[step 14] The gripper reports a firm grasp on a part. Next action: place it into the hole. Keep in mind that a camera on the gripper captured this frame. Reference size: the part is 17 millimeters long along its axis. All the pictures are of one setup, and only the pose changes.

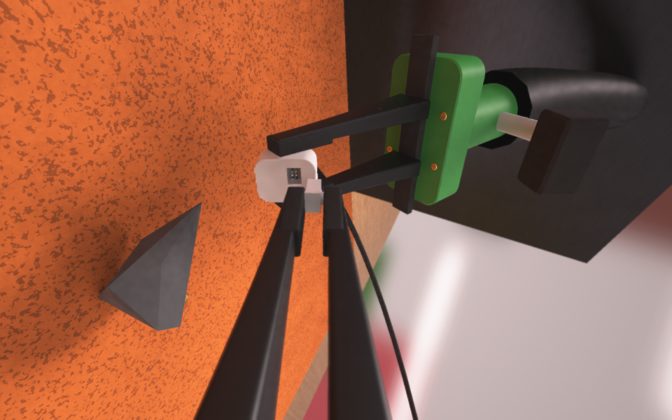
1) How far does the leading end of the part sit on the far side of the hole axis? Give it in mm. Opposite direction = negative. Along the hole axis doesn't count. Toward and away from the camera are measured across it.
2

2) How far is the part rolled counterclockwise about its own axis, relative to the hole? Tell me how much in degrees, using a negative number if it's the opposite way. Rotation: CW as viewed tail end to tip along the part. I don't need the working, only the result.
-1
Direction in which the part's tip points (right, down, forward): [0.00, -0.50, 0.87]

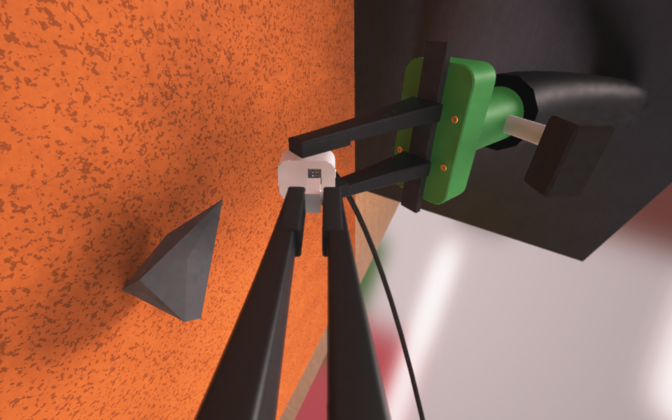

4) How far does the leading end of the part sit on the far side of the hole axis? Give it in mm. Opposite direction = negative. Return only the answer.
0

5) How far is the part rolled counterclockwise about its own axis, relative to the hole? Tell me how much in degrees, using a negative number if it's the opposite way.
0
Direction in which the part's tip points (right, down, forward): [-0.02, -0.54, 0.84]

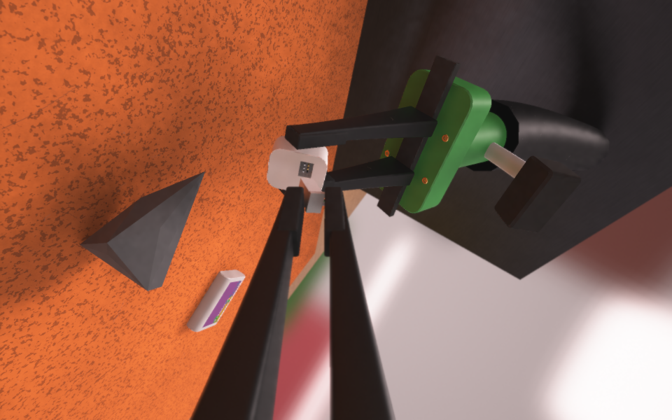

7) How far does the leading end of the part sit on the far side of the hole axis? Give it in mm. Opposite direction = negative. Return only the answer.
2

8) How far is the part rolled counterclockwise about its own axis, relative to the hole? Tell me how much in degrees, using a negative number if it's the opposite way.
-3
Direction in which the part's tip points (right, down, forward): [-0.37, -0.52, 0.77]

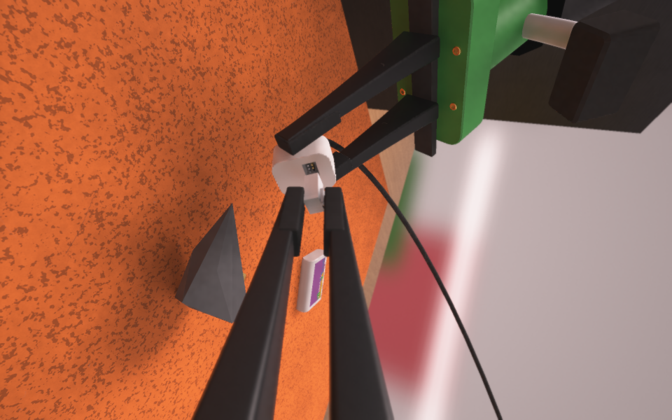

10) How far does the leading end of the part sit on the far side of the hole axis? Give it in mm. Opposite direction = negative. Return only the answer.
1

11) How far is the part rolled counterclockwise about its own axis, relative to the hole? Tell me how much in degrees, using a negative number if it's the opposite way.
2
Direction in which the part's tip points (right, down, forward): [-0.05, -0.77, 0.64]

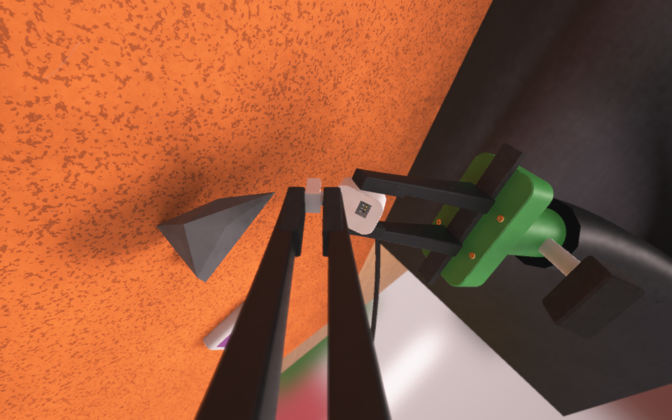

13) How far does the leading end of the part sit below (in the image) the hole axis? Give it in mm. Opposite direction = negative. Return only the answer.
-20

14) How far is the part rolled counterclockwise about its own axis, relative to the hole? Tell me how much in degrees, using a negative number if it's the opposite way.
19
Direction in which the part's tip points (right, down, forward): [-0.02, -0.54, 0.84]

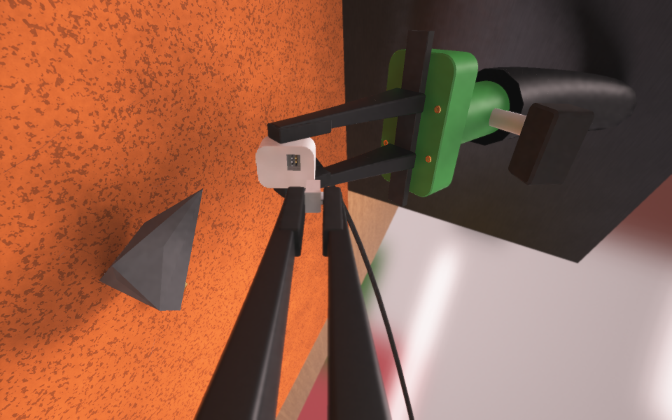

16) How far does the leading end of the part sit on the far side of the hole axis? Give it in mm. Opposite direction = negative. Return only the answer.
6

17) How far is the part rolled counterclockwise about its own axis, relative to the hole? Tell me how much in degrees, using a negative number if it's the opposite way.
0
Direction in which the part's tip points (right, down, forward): [-0.05, -0.47, 0.88]

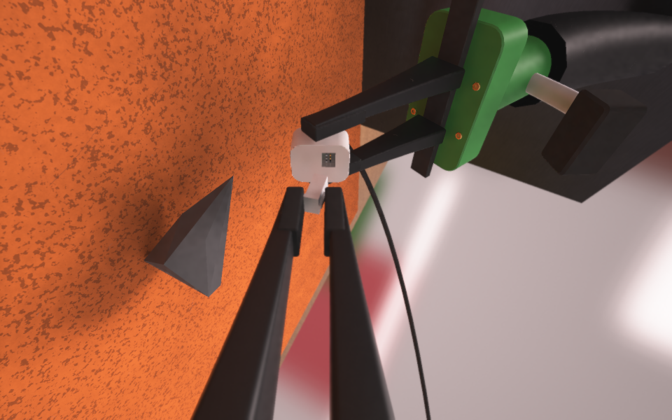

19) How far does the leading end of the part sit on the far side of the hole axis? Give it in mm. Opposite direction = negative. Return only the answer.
3

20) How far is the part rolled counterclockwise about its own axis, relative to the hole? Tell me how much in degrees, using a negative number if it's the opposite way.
0
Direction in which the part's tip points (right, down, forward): [0.24, -0.73, 0.64]
